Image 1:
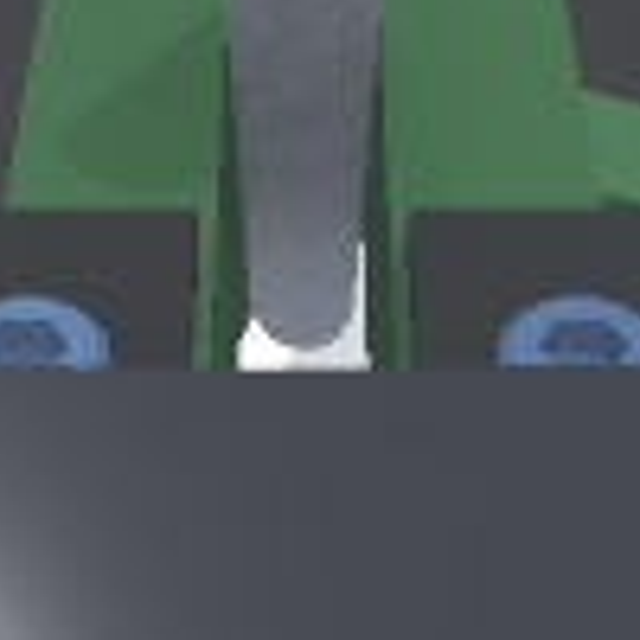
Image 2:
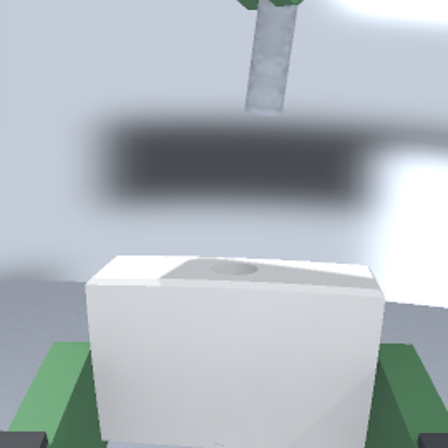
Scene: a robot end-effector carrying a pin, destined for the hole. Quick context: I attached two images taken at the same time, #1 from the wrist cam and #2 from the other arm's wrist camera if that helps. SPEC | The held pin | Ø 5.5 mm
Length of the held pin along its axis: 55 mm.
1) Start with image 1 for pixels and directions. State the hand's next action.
Tilt the pin's tail end 7 degrees left and 3 degrees down in the image, pivoting on its tip. Move the pin 1.3 mm left and 3.4 mm down in the image. Then slide it straight in.
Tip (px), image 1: (303, 300)
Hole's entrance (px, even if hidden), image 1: (332, 429)
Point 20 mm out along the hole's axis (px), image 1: (289, 377)
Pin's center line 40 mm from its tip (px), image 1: (303, 13)
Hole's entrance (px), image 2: (234, 268)
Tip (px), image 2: (263, 113)
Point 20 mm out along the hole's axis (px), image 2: (237, 140)
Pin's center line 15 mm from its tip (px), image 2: (276, 15)
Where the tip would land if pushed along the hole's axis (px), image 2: (257, 269)
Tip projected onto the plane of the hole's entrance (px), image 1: (352, 376)
